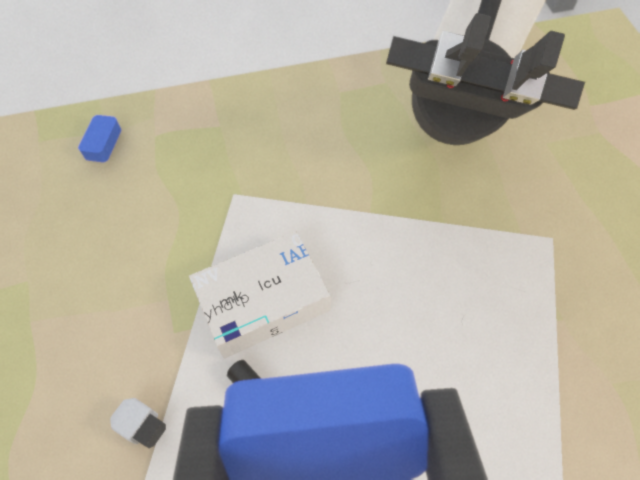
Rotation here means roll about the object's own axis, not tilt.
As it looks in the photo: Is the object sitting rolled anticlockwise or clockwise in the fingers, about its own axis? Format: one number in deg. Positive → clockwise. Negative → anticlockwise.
-4
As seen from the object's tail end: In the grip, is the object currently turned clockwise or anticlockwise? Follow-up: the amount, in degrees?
4 degrees anticlockwise
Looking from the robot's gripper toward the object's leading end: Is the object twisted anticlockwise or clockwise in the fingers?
anticlockwise
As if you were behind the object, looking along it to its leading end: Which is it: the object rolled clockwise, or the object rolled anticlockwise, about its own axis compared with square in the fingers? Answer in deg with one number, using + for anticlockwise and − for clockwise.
4
